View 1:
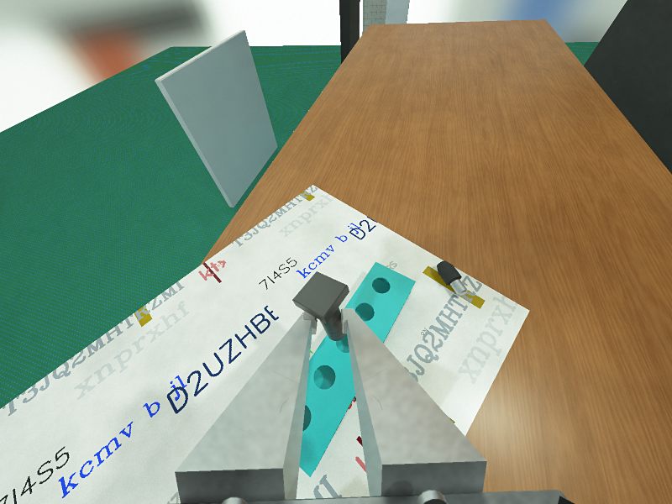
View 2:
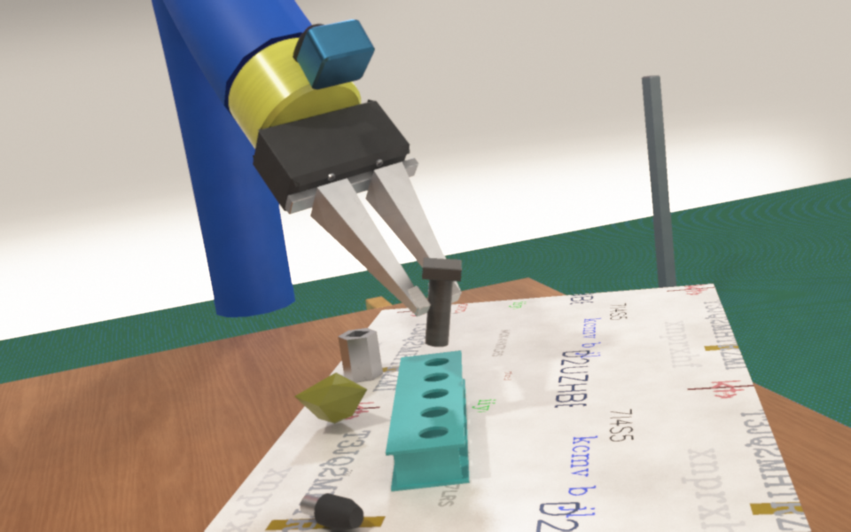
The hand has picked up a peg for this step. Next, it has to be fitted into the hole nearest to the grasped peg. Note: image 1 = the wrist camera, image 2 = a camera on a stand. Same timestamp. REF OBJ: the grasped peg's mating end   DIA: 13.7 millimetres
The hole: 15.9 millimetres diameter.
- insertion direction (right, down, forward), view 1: [0.07, 0.56, 0.82]
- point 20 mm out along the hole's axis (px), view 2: (430, 360)
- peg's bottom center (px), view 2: (436, 343)

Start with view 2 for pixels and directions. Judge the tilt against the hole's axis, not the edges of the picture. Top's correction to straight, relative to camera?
3° away from the camera.
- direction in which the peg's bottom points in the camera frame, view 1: [0.21, 0.66, 0.72]
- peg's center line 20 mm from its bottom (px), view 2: (439, 309)
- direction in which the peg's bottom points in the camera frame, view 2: [-0.06, 0.96, 0.26]
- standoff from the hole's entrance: 29.0 mm
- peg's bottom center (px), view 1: (336, 331)
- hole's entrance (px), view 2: (435, 393)
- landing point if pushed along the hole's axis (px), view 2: (443, 390)
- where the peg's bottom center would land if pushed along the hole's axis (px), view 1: (338, 342)

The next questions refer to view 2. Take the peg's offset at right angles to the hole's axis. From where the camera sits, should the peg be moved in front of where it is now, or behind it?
in front

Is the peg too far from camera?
Yes
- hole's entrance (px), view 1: (346, 342)
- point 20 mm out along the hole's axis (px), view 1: (345, 334)

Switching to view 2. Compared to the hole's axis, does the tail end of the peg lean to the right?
yes

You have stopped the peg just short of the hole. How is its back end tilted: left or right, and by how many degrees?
Right, 11°

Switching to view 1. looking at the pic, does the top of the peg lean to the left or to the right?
left

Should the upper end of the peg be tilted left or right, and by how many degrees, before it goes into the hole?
Right, 8 degrees
